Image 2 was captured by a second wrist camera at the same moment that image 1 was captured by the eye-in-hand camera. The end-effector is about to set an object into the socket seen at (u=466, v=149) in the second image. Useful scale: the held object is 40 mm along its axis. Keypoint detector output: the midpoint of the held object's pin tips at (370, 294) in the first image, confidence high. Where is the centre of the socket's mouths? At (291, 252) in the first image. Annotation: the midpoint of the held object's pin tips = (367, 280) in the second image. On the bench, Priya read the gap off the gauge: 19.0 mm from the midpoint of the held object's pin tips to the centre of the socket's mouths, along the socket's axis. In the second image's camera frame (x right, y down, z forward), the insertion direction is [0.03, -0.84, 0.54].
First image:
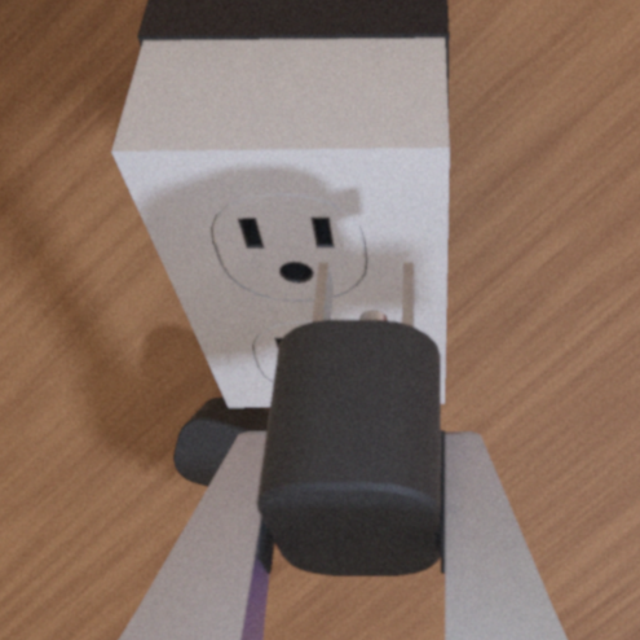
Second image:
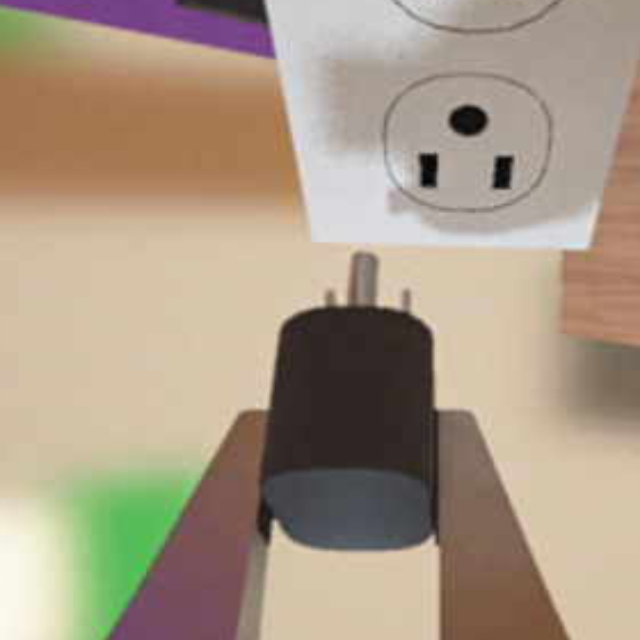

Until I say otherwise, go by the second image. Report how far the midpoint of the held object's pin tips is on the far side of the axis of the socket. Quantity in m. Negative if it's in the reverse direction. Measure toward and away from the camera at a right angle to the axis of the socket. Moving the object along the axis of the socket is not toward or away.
0.012
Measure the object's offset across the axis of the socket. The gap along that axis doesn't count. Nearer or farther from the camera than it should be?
farther
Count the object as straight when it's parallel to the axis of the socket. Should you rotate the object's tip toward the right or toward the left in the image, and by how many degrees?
Toward the right, 1.6°
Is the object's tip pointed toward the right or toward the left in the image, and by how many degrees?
Toward the left, 1.6°
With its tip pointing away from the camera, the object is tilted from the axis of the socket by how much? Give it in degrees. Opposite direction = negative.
-0.3
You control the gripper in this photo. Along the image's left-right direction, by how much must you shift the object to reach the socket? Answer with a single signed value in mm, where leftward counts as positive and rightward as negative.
-15 mm
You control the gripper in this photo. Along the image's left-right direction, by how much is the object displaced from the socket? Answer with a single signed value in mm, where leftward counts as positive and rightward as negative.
+15 mm
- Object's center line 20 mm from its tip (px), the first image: (363, 404)
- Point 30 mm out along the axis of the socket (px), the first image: (277, 393)
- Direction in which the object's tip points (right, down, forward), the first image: [0.00, -0.84, 0.54]
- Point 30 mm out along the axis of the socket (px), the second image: (465, 294)
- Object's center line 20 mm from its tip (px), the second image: (360, 386)
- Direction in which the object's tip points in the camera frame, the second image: [0.00, -0.84, 0.54]
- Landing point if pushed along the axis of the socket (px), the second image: (375, 196)
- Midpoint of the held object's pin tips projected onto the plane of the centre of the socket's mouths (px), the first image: (373, 206)
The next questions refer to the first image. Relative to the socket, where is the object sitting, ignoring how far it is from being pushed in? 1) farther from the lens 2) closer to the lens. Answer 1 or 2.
2
